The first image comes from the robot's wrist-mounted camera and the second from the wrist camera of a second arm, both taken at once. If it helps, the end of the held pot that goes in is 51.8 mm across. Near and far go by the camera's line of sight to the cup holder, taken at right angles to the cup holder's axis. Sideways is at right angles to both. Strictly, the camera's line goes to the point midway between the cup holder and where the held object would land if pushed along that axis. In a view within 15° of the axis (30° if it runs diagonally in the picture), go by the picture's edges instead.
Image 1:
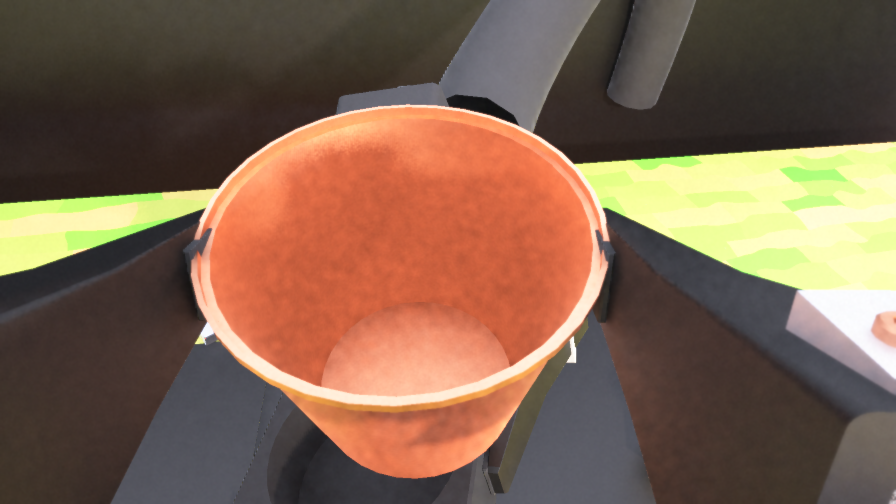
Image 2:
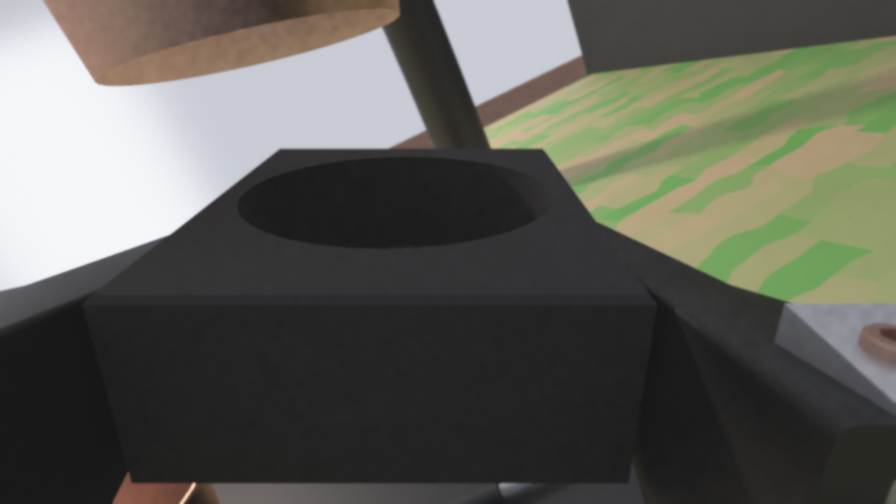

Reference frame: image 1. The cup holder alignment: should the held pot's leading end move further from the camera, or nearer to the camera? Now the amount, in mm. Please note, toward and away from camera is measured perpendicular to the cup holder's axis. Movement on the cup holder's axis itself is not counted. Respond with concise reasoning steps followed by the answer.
Image 1: leading end at (417,379), cup holder at (363,442)
Image 2: leading end at (257,50), cup holder at (398,191)
Let g be the gap along the axis, d the offset away from image 1's camera, and s the offset to the right in image 1
s ≈ 20.9 mm
In image 1 it looks 5.6 mm out along the axis: 0.61 g + 0.79 d - 0.07 s = 5.6
In image 2 it looks 25.3 mm out along the axis: 0.96 g - 0.24 d - 0.15 s = 25.3
Solving: g = 26.7 mm, d = -11.7 mm
=> Further, 11.7 mm
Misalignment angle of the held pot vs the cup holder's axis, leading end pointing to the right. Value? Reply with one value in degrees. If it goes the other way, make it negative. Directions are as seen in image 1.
-8
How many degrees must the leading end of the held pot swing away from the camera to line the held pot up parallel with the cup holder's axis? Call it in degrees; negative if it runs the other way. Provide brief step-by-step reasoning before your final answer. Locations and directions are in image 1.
Leading end at (417,379)
50 mm back along its center line: (405,251)
If it were straight, that would be at (354,234)
The difference has a component of 31.5 px nearer to the camera
At about 2.94 px/mm, that's 31.5 / 2.94 = 10.7 mm
Its tail end leans asin(10.7 / 50) = 12° that way, so its leading end points further from the camera
=> -12
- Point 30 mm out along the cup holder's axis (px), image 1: (327,382)
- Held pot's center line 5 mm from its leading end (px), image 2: (247,20)
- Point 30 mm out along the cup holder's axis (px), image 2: (392,29)
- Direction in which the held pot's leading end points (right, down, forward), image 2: [0.24, 0.93, 0.29]
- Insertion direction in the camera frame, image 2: [0.00, 0.92, 0.38]
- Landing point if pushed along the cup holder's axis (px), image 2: (274,196)
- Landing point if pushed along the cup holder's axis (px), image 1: (440,434)
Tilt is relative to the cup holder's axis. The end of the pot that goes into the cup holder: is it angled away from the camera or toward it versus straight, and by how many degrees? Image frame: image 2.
Toward the camera, 8°
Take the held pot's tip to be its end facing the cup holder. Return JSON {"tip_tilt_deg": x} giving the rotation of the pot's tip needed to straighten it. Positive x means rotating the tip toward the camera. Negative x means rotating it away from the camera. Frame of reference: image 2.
{"tip_tilt_deg": -8}
